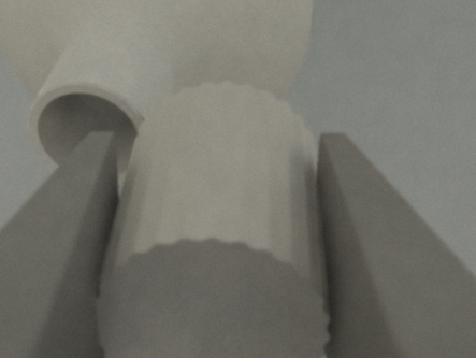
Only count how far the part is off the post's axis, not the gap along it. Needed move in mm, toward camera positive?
-7 mm
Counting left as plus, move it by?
18 mm
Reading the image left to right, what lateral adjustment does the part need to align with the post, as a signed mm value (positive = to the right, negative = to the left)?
-18 mm
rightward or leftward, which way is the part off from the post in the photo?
rightward
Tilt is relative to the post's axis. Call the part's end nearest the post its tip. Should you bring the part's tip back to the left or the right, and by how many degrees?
The right, 4°
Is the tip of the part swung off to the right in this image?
No.
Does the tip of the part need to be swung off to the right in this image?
Yes.
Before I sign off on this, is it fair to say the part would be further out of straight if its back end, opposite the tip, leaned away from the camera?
No
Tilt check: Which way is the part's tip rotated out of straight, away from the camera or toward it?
The tip is rotated 4° away from the camera.
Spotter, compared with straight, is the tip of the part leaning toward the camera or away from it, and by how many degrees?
Away from the camera, 4°
